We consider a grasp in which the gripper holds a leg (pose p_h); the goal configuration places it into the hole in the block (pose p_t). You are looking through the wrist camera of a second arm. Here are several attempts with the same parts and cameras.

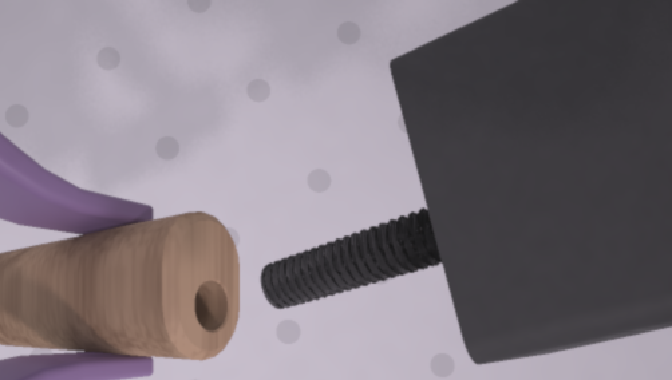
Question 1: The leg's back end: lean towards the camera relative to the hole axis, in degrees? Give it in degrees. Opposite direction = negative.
-2
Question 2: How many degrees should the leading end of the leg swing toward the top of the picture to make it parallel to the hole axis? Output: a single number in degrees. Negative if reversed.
13
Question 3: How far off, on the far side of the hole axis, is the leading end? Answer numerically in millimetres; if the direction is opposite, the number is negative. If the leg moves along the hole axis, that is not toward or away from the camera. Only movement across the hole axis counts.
-3.3
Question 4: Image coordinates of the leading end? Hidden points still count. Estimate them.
(274, 287)
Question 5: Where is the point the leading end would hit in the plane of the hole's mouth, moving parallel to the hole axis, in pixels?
(196, 291)

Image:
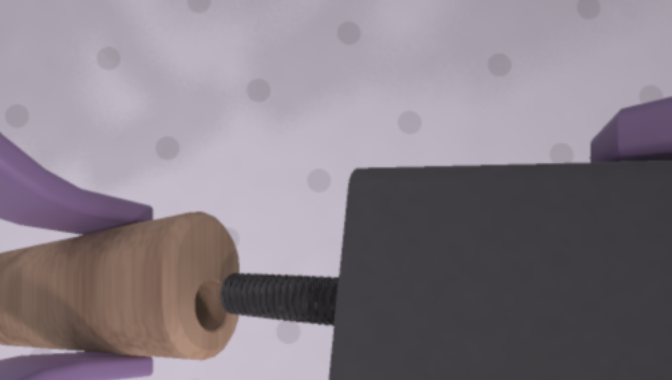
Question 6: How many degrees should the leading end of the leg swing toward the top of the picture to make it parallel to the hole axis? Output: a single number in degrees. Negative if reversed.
-6
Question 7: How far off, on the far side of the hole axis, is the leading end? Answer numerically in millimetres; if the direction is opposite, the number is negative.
0.2
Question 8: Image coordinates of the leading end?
(232, 293)
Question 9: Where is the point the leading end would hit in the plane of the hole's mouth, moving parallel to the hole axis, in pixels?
(213, 294)

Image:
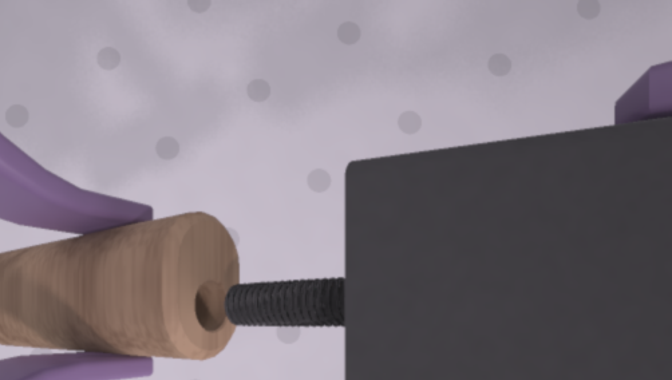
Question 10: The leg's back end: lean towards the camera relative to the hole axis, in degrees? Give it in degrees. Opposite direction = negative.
0
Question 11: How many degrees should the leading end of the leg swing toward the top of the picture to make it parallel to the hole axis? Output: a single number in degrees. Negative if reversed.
0
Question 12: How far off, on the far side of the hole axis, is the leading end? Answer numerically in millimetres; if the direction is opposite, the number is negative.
0.0
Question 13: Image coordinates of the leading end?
(236, 304)
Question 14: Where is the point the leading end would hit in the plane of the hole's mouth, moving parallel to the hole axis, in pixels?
(212, 305)

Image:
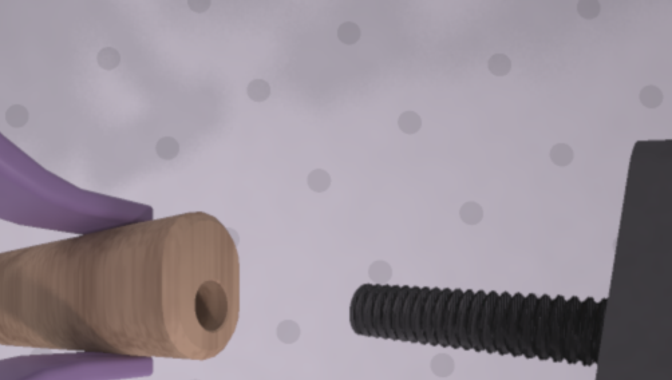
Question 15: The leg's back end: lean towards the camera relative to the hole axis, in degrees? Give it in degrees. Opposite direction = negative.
1
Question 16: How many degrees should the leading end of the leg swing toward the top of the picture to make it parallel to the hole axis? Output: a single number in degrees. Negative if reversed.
-7
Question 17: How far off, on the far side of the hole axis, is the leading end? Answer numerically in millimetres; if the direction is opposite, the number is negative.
-1.2
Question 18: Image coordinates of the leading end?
(361, 309)
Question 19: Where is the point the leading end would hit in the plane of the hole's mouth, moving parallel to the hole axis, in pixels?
(207, 312)

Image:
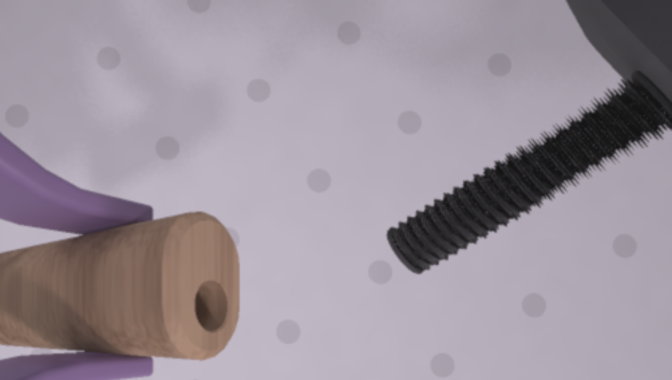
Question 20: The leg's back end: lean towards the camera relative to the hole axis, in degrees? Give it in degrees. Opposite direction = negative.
-4
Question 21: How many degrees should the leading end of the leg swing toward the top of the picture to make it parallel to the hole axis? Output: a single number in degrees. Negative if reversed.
28
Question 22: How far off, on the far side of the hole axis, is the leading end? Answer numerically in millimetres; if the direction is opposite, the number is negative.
0.7
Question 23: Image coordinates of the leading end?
(403, 252)
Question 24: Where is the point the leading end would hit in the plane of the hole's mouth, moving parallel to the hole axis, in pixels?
(214, 270)

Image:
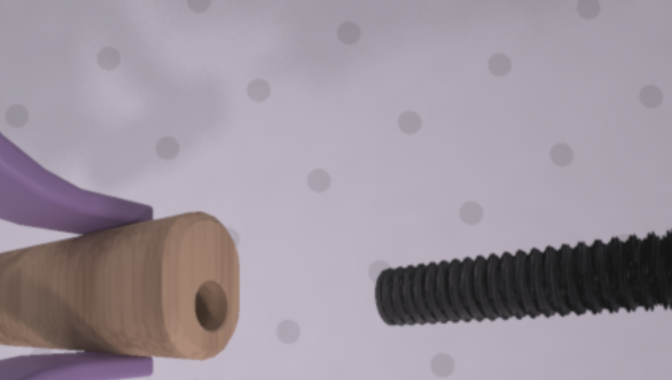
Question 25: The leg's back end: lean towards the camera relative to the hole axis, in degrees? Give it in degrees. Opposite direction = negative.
1
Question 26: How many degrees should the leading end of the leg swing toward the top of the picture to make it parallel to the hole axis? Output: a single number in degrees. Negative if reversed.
4
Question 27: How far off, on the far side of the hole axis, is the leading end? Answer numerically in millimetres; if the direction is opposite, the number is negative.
-4.8
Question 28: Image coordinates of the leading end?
(387, 297)
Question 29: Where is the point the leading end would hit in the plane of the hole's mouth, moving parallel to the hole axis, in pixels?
(190, 304)

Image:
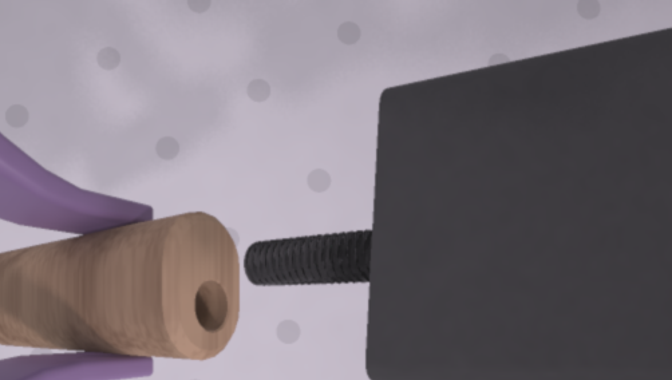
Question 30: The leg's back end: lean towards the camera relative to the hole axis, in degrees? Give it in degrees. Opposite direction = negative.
3
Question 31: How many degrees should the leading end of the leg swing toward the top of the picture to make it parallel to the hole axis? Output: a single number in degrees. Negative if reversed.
-1
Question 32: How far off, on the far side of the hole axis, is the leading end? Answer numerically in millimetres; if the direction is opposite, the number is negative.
-0.3
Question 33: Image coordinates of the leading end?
(257, 263)
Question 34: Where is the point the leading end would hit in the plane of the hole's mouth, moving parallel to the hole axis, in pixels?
(209, 268)

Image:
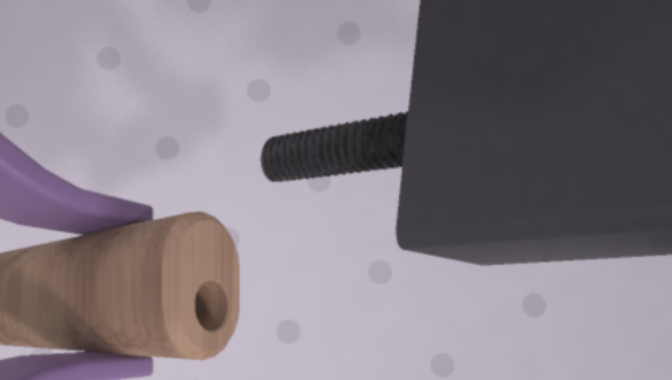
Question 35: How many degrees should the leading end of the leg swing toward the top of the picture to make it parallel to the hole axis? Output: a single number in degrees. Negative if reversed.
-6
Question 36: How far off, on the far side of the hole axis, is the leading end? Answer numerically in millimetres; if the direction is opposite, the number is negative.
4.4
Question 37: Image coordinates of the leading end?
(272, 160)
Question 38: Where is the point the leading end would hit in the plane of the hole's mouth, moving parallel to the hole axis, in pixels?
(216, 175)
